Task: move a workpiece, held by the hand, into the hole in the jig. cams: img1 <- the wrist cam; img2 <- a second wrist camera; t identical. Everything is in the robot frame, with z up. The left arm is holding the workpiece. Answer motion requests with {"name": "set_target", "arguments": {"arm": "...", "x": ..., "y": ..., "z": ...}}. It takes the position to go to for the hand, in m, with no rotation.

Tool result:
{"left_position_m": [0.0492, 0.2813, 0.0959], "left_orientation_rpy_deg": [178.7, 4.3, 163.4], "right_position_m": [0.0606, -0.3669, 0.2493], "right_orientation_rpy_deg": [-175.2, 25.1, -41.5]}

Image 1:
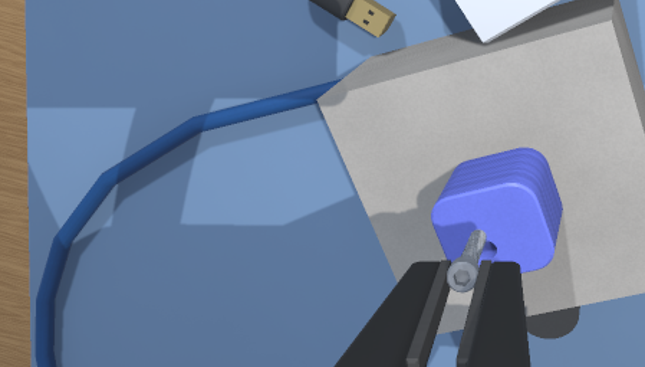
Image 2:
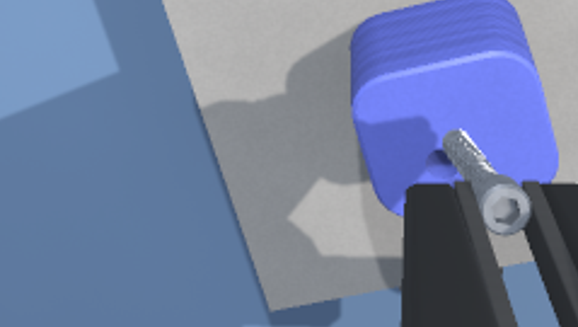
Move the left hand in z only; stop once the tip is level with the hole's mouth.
{"name": "set_target", "arguments": {"arm": "left", "x": 0.0492, "y": 0.2813, "z": 0.0869}}
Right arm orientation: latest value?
[-175.2, 25.1, -41.5]
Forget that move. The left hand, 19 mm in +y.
{"name": "set_target", "arguments": {"arm": "left", "x": 0.0492, "y": 0.3003, "z": 0.0959}}
